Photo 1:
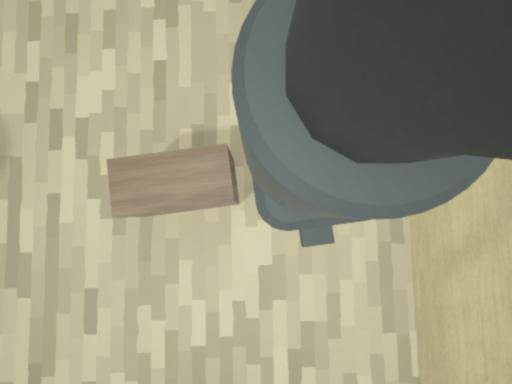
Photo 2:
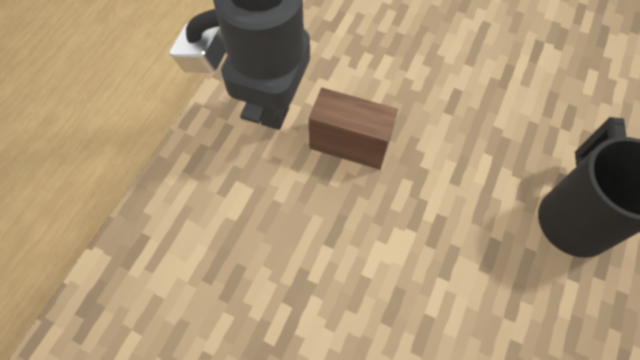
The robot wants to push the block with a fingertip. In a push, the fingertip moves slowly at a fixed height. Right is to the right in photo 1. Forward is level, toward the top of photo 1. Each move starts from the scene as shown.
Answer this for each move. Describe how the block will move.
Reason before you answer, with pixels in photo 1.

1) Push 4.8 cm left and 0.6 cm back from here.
Center of mass: (181, 184)
Path: (291, 173) to (227, 181)
The line of the push goes through the center of mass.
That leaves almost no lever to turn it.
Answer: It slides along with almost no turn.

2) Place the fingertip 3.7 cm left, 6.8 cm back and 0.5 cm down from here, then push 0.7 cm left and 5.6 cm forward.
Center of mass: (181, 184)
Path: (241, 263) to (232, 189)
Looking along the push, its line passes 3.3 cm right of the center of mass.
Pushing on the right turns it counterclockwise.
Answer: It slides, and turns counterclockwise by about 45° (seen from above).

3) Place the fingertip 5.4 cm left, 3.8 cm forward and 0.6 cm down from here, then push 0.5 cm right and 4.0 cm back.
Center of mass: (181, 184)
Path: (220, 126) to (227, 176)
Looking along the push, its line passes 3.0 cm left of the center of mass.
Pushing on the left turns it clockwise.
Answer: It slides, and turns clockwise by about 45° (seen from above).
